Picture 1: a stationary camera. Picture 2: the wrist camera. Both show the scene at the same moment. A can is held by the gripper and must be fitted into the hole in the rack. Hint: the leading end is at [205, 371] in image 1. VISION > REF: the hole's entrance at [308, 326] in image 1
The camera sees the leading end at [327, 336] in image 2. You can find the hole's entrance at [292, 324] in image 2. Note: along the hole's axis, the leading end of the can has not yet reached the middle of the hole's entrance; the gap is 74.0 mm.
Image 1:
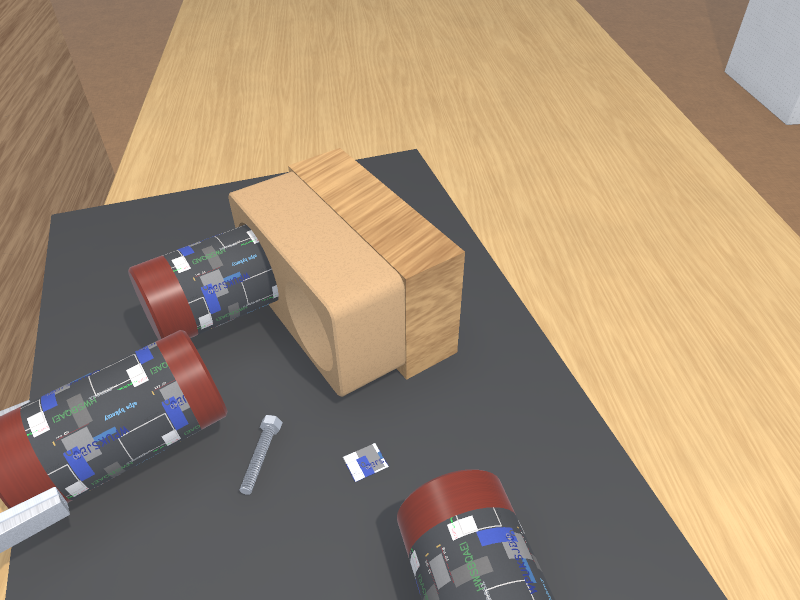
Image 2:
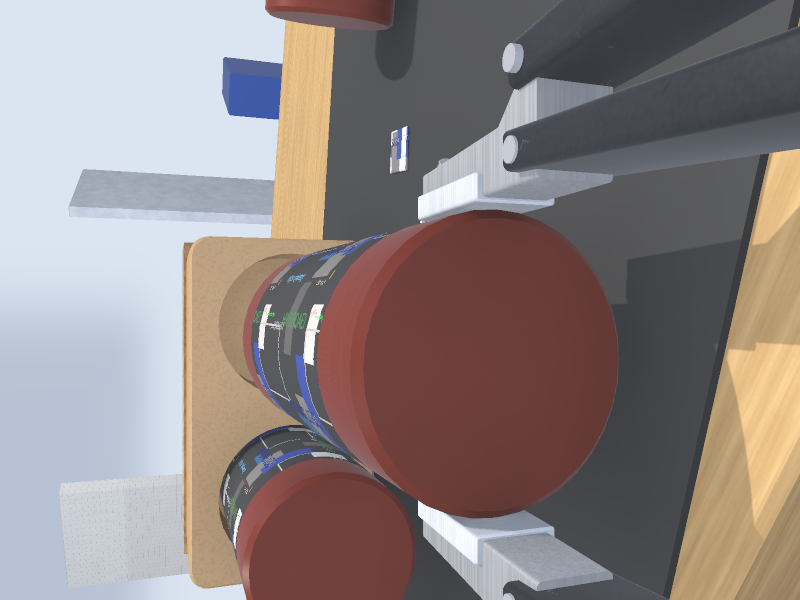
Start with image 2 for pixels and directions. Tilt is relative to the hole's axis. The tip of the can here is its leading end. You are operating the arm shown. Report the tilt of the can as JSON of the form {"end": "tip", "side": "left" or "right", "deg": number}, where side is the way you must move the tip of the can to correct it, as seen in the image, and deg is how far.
{"end": "tip", "side": "right", "deg": 4}
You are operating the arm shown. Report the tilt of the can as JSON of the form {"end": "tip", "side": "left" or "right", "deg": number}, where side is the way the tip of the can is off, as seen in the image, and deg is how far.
{"end": "tip", "side": "left", "deg": 4}
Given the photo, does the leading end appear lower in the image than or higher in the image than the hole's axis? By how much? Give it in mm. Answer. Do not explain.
lower, 2.4 mm
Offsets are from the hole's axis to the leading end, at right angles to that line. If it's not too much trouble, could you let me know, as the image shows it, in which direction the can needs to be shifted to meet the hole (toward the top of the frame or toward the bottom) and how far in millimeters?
Toward the top of the frame, 2.4 mm
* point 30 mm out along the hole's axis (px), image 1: [268, 344]
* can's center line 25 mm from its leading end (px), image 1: [169, 390]
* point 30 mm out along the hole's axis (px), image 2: [303, 326]
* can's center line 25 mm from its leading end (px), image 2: [348, 340]
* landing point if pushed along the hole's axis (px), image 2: [293, 329]
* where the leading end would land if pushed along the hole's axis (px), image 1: [306, 325]
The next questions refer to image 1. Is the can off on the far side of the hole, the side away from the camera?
Yes
